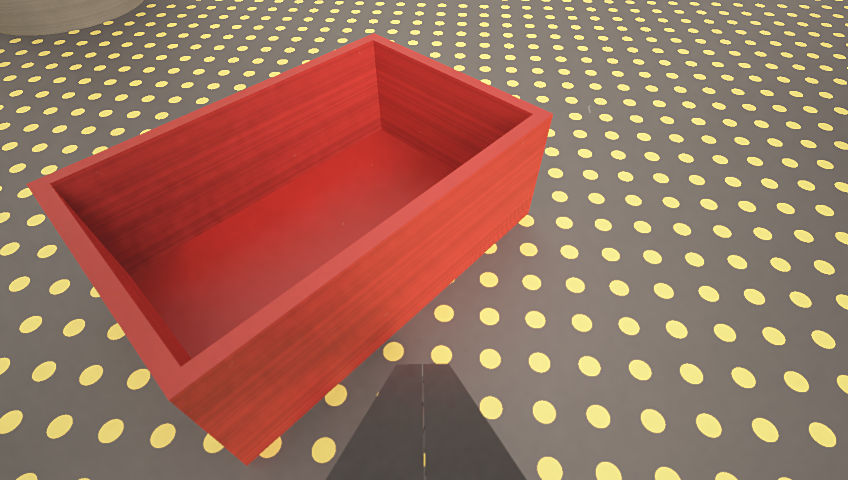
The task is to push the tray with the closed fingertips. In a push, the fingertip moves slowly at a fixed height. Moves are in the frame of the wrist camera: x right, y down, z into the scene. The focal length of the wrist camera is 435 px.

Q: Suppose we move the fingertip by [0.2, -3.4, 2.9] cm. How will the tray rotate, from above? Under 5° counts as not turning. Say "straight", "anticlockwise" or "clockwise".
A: anticlockwise
